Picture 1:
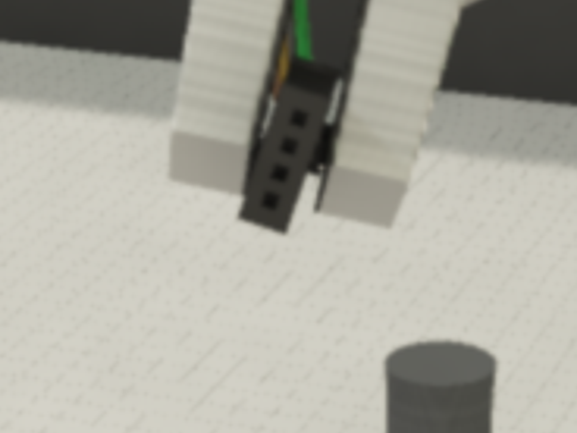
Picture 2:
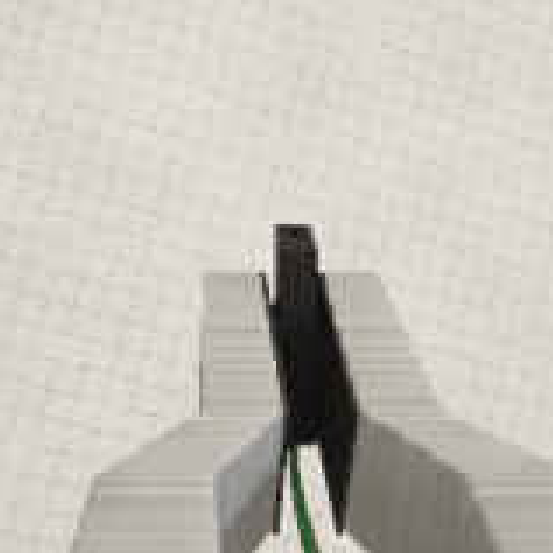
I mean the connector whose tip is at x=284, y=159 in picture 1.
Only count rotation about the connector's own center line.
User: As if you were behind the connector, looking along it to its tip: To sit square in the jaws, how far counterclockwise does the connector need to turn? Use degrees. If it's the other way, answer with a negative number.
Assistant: -6
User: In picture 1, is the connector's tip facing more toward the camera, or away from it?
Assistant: Toward
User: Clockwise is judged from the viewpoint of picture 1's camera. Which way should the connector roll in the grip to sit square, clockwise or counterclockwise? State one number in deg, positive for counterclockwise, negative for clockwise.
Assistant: +6
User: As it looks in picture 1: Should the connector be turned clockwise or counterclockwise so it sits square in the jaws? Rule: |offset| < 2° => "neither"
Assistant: Counterclockwise
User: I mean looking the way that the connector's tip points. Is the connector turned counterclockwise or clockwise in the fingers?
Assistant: Counterclockwise
